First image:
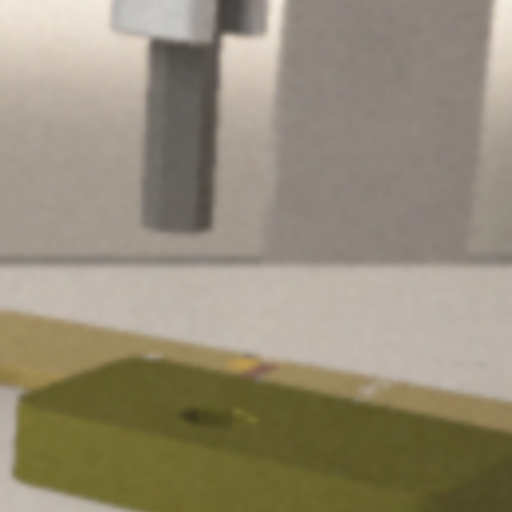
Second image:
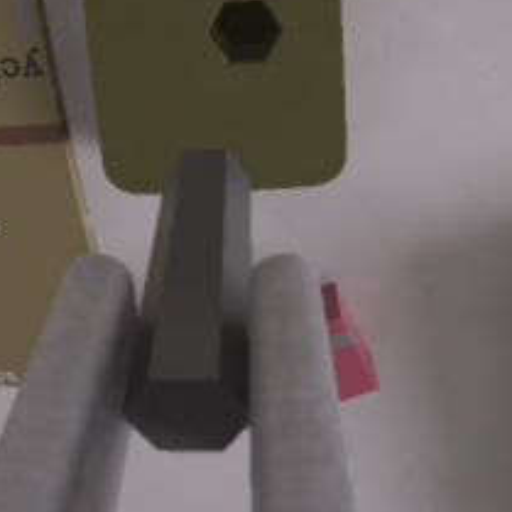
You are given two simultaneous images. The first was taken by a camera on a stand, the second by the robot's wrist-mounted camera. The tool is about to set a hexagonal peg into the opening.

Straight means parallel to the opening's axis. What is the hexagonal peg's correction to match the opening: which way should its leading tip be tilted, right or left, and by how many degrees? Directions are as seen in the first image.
Left, 1.8 degrees
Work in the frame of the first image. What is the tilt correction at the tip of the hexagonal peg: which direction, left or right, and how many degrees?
Left, 1.8°
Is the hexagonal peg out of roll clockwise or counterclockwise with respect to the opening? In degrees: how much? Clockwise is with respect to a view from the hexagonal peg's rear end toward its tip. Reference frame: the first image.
clockwise, 1.9 degrees
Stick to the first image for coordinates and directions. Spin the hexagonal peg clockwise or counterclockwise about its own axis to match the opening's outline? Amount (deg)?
counterclockwise, 1.9 degrees
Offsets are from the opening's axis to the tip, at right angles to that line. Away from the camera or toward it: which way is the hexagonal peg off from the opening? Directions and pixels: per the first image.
away
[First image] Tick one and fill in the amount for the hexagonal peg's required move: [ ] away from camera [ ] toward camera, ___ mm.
Toward camera, 14 mm
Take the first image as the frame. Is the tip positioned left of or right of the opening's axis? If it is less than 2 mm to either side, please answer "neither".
left
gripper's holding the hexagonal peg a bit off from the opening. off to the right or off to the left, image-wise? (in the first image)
to the left
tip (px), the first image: [176, 228]
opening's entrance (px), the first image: [217, 417]
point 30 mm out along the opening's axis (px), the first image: [229, 268]
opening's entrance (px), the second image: [244, 32]
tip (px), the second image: [207, 180]
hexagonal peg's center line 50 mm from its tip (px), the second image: [189, 386]
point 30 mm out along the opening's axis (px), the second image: [244, 82]
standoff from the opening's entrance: 0.035 m
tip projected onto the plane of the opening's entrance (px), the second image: [214, 106]
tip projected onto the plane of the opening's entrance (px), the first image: [163, 394]
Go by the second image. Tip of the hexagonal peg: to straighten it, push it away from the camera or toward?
Away
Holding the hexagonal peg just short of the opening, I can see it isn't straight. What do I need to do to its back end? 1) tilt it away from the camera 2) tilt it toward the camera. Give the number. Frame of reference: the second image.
2
